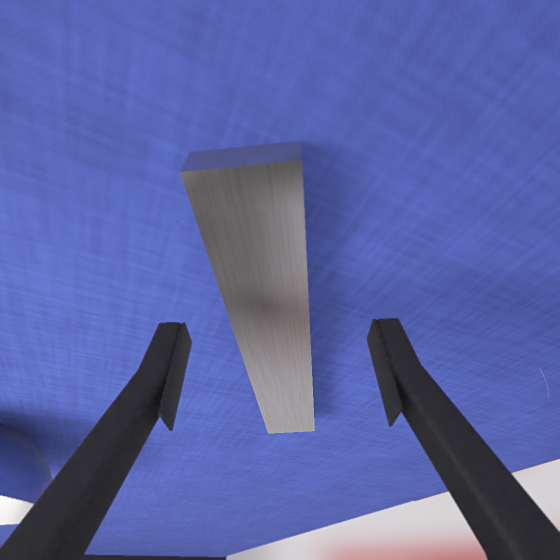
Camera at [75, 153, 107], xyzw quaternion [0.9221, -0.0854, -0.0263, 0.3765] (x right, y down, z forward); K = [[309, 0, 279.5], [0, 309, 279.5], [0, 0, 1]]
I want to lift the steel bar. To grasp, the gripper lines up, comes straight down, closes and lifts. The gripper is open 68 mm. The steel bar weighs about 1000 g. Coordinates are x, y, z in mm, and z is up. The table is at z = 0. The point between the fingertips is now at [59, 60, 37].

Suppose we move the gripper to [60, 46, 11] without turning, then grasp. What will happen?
It swings in the fingers, since they grip too far from its center of mass.

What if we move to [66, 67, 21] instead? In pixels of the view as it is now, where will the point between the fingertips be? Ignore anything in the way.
[294, 285]

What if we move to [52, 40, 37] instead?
[270, 359]

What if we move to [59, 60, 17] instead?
[278, 292]

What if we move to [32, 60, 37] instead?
[210, 338]
